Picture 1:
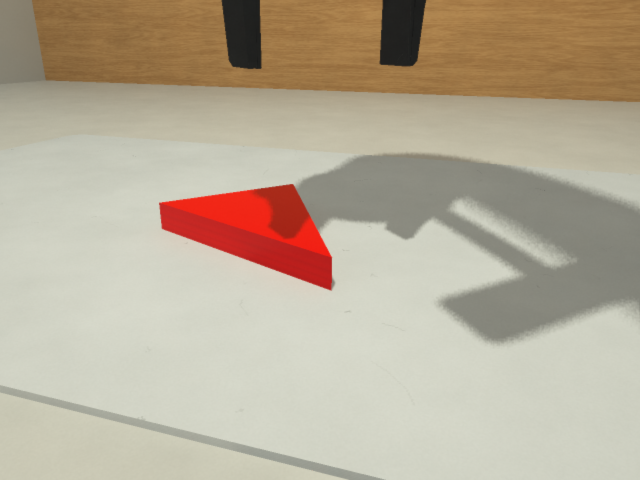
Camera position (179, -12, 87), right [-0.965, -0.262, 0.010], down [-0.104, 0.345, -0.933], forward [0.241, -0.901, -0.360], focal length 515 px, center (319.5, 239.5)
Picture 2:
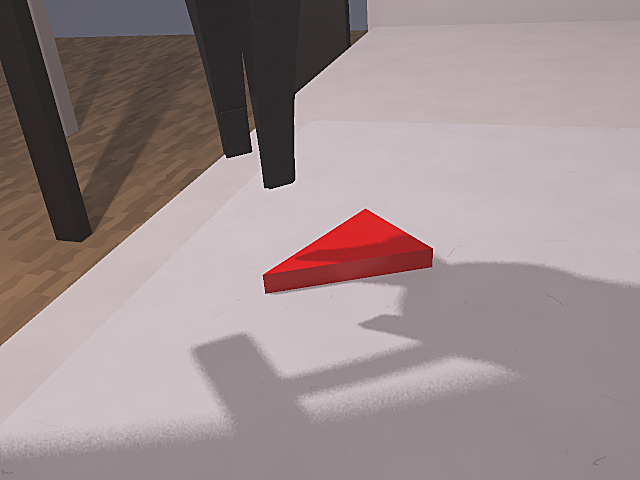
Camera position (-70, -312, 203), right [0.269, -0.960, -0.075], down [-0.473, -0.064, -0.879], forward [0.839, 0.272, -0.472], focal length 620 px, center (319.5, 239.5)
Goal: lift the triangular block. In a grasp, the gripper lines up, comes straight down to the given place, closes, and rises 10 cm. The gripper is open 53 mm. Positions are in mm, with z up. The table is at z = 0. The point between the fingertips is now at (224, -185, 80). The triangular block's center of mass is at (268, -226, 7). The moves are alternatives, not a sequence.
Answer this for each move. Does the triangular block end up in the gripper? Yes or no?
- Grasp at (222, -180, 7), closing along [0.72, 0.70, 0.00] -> Yes
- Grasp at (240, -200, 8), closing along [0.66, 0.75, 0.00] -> Yes
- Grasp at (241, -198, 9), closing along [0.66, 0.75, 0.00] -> Yes
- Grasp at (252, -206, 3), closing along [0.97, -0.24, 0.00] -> No
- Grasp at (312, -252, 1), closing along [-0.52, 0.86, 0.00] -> No
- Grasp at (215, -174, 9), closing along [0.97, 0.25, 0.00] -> No
